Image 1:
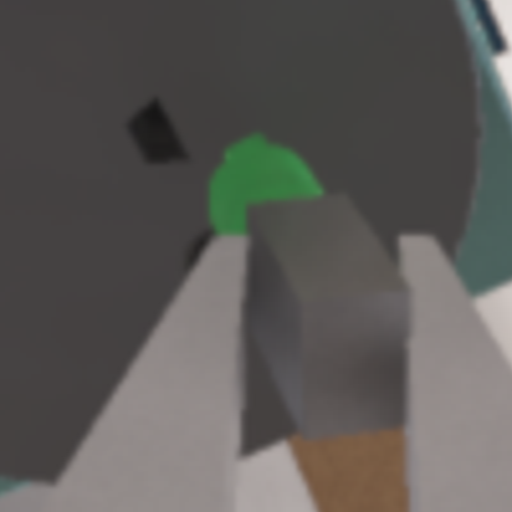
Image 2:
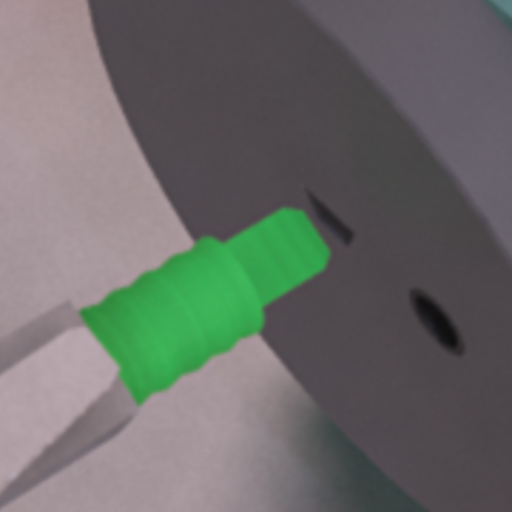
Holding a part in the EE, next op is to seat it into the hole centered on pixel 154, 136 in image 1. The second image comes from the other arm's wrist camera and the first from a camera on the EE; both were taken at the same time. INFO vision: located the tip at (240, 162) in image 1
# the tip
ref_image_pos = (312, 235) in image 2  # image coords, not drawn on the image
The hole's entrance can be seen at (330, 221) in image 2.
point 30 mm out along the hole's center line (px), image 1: (150, 280)
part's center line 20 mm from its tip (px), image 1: (284, 239)
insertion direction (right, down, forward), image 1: [-0.08, -0.37, 0.93]
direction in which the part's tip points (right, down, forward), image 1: [-0.24, -0.28, 0.93]
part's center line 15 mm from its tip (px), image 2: (184, 312)
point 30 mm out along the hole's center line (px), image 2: (86, 405)
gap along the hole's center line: 5.1 mm
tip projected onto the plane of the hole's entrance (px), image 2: (353, 204)
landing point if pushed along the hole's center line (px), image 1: (238, 140)

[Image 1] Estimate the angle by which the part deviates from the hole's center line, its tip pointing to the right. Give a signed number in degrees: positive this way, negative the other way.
-9

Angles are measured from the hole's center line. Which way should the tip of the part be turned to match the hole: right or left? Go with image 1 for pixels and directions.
Right

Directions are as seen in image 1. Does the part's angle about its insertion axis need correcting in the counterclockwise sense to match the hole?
Yes.

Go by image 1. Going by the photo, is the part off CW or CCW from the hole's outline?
It's off 24° CW.

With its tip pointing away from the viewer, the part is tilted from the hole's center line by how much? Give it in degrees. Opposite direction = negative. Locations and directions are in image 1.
5

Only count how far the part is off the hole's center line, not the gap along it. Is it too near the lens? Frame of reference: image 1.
No

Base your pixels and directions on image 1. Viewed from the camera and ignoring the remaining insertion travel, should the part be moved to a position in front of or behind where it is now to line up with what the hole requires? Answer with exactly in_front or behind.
in_front

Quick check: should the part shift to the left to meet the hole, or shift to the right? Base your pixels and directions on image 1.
It should shift to the left.

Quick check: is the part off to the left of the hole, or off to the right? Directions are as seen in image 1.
It's off to the right.

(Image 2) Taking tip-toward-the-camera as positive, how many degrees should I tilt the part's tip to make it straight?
9 degrees

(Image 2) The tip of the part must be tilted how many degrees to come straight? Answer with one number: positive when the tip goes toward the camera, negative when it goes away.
+9°
